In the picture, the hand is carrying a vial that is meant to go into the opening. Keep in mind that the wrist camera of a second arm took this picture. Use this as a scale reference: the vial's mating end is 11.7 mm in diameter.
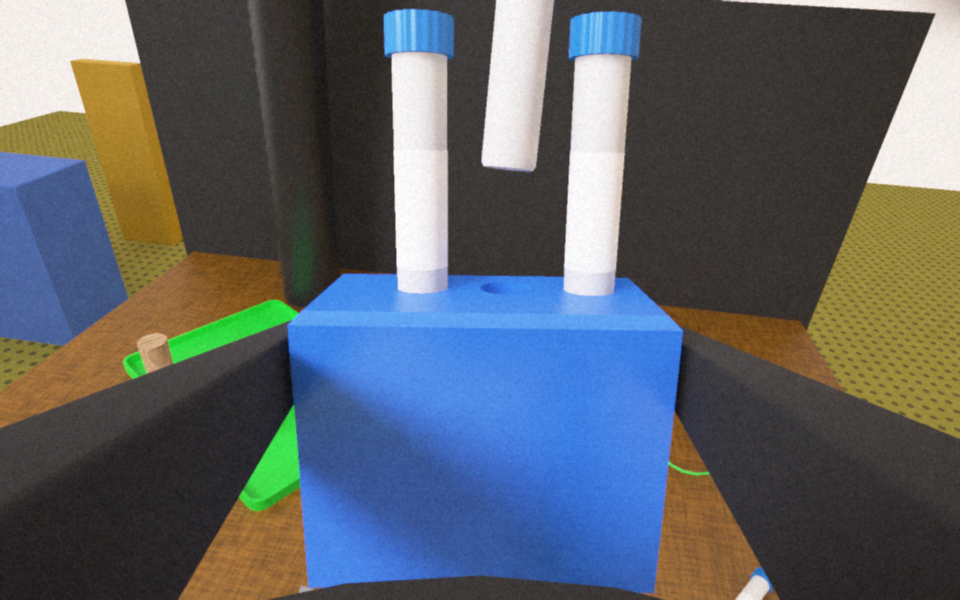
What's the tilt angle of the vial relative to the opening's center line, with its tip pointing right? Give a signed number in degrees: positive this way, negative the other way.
-4.5
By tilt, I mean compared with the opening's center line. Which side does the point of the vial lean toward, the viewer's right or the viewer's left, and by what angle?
The viewer's left, 4.5°
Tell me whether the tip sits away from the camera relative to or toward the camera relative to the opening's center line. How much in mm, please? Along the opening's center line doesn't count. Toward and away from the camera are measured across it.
Toward, 5.0 mm
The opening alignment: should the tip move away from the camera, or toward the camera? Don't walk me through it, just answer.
Away
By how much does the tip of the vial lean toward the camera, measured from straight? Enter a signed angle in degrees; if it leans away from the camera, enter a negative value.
5.1°
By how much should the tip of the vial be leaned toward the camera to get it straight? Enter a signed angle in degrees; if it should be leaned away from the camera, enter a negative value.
-5.1°
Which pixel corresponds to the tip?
(508, 168)
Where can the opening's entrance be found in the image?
(505, 287)
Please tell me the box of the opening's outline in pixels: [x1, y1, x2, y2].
[480, 281, 531, 294]
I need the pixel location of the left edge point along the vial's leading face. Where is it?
(484, 166)
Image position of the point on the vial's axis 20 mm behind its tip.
(518, 71)
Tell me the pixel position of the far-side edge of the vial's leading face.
(508, 170)
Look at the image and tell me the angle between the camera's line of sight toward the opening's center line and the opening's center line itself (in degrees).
76.0°
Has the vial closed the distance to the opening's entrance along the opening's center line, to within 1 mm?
No
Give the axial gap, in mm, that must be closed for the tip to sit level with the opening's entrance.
27.7 mm
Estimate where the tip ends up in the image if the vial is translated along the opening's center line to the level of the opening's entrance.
(505, 293)
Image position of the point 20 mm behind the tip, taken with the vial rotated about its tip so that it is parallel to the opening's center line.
(510, 69)
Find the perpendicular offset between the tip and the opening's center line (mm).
5.0 mm
